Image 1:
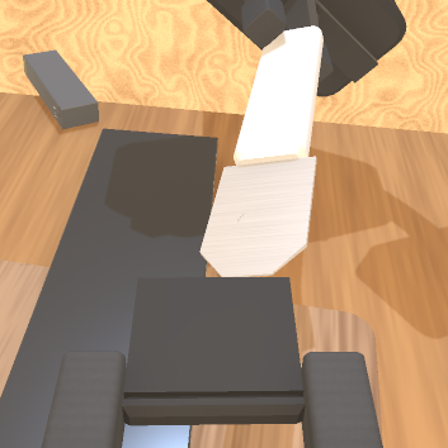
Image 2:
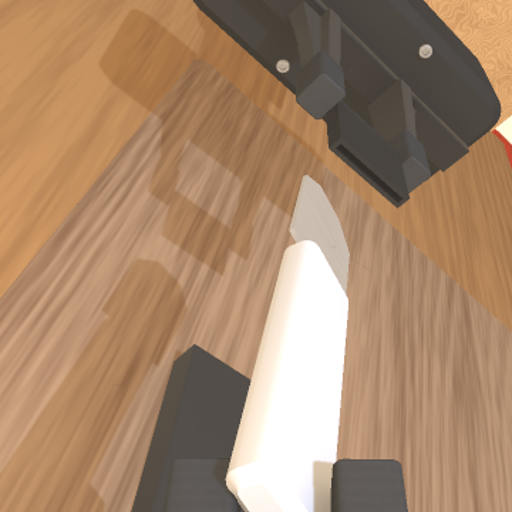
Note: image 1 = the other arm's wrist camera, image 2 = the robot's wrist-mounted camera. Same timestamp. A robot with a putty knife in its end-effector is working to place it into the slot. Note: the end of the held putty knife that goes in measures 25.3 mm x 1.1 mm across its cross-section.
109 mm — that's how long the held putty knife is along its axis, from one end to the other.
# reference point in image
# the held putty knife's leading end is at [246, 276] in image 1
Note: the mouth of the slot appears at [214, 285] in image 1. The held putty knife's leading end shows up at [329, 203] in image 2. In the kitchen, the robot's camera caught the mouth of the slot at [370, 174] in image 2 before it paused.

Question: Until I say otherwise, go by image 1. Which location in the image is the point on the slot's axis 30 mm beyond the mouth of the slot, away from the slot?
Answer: [213, 187]
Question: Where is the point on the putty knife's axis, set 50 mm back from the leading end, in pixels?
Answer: [274, 138]
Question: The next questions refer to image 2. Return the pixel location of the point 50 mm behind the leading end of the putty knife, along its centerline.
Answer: [313, 300]
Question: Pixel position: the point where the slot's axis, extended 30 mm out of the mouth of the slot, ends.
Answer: [380, 237]
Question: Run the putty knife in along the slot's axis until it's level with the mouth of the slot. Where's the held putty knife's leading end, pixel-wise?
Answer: [327, 180]
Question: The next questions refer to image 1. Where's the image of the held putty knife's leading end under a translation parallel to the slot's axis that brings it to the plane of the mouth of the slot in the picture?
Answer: [249, 319]
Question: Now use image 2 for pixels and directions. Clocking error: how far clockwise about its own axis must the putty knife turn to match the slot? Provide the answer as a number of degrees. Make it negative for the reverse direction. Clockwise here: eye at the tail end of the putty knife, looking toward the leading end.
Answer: -18
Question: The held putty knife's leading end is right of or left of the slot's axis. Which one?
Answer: left
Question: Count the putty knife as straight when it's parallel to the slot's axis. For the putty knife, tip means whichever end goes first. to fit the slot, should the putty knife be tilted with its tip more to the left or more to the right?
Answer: left
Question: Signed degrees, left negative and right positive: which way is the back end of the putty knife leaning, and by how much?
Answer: -5°
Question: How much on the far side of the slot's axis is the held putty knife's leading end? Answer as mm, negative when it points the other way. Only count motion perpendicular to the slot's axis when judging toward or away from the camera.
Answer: 0
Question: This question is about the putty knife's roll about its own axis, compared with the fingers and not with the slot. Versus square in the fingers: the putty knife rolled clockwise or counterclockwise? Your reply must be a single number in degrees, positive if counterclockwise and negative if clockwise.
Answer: +28
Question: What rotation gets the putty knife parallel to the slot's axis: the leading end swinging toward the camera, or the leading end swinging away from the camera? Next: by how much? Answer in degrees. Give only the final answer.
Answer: toward, 10°
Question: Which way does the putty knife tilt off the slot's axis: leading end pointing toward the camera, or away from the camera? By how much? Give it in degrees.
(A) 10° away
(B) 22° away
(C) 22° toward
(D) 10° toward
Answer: A
